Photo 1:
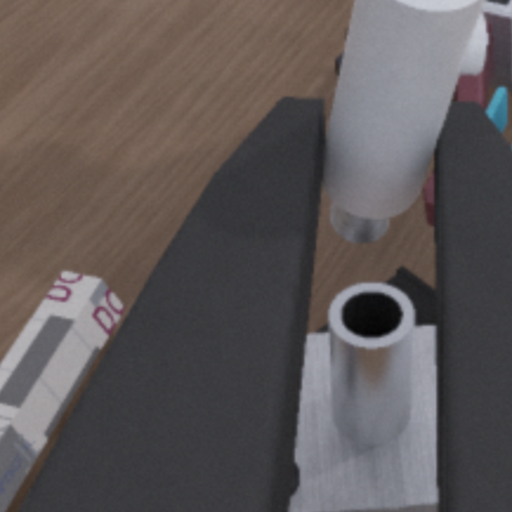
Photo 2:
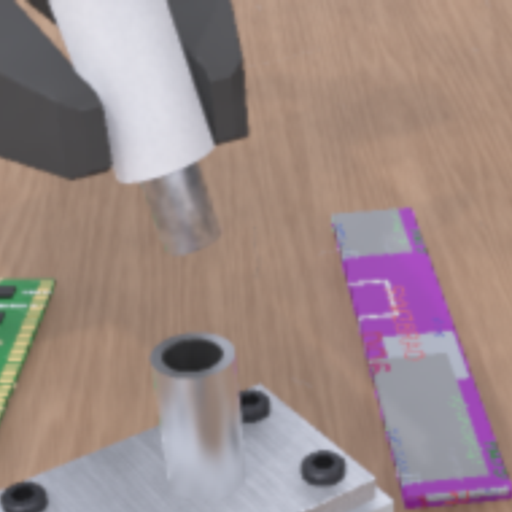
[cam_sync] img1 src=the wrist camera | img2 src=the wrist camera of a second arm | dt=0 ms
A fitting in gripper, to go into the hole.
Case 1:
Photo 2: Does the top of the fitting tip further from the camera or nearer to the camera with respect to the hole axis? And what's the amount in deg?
Further, 11°
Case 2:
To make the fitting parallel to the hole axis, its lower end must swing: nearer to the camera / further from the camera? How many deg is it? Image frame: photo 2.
Further, 11°
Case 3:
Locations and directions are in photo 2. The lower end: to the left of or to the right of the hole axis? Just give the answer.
Right
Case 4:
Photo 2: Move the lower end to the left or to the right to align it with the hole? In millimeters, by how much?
Left, 2 mm
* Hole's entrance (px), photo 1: (371, 314)
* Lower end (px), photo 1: (359, 218)
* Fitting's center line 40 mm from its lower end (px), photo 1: (415, 12)
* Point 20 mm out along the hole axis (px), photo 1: (372, 203)
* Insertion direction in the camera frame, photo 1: [-0.01, 0.82, 0.57]
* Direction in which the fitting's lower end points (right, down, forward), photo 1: [-0.16, 0.64, 0.76]
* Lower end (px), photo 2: (194, 242)
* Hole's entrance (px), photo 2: (192, 355)
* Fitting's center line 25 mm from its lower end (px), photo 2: (119, 32)
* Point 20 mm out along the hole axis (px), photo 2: (175, 214)
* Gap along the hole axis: 16 mm
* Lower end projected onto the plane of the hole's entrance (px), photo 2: (207, 355)
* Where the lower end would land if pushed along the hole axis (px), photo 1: (359, 307)
